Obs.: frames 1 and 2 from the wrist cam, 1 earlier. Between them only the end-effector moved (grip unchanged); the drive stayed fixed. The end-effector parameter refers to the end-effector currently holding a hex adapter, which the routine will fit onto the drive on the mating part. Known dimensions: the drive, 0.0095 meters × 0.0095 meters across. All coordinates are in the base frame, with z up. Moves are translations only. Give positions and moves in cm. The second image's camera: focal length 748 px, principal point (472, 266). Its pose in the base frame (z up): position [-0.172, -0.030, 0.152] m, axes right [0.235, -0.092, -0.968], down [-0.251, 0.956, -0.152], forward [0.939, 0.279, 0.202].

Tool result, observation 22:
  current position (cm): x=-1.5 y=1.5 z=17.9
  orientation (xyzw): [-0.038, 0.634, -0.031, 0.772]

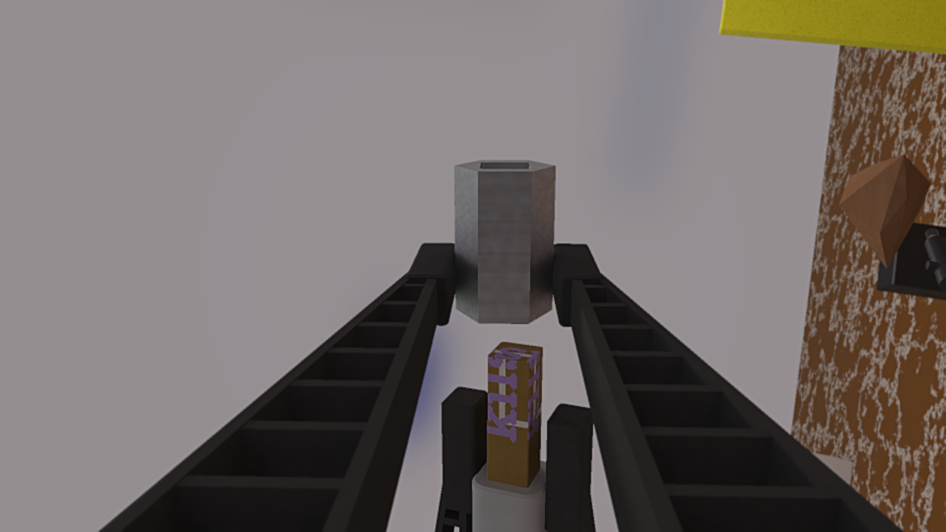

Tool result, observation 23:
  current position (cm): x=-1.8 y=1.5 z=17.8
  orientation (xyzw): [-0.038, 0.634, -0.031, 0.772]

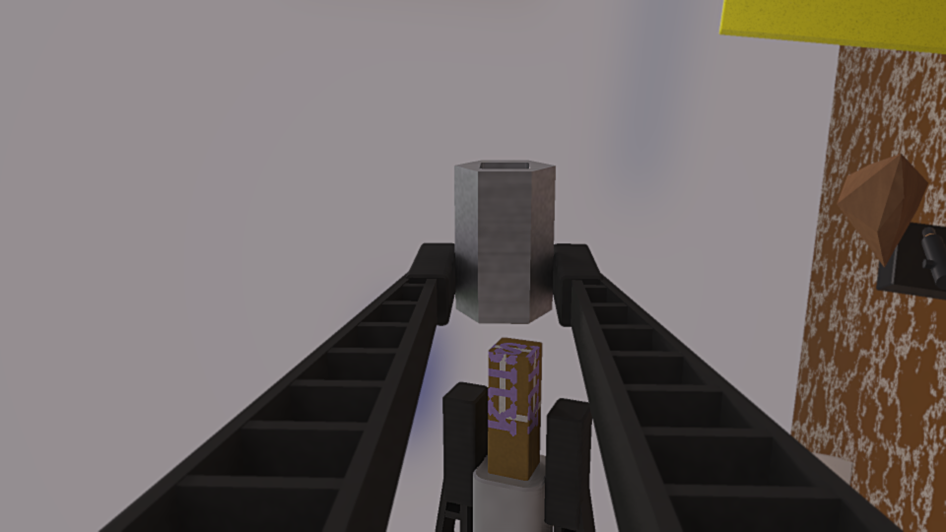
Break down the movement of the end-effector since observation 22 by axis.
x=-0.3 y=0.0 z=-0.1
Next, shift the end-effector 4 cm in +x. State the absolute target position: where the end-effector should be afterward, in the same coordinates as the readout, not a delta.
x=2.2 y=1.5 z=17.8
